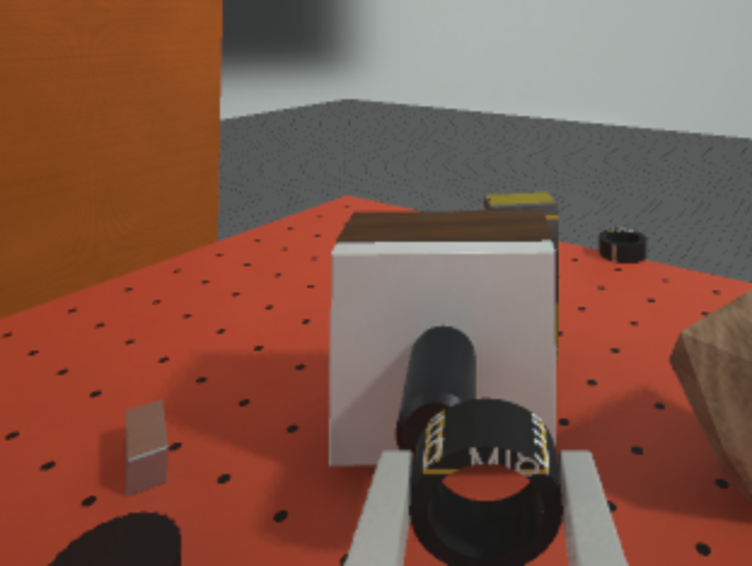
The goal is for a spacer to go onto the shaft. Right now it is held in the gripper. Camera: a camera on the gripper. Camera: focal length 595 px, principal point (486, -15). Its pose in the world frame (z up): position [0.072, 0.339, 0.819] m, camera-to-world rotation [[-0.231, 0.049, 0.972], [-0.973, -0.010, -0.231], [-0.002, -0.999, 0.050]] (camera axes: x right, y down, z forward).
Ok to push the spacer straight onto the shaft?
No. Swing the spacer's rear end 13° nearer to the camera, pivoting on its leading end. Move the spacer 13 mm to the left and 21 mm further from the camera. Then slide it straight on.
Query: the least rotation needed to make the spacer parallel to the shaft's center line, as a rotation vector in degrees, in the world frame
[3, 13, 1]
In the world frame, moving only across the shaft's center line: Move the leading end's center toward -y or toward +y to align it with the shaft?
+y
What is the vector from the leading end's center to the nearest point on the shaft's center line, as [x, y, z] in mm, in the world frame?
[3.1, 14.1, -20.7]
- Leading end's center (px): (486, 457)
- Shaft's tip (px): (435, 437)
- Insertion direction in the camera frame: [-0.01, 0.05, 1.00]
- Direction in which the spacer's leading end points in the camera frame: [0.00, -0.18, 0.98]
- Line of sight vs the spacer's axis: 49°
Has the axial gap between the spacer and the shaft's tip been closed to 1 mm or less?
No
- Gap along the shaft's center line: 37 mm
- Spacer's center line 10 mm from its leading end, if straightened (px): (486, 491)
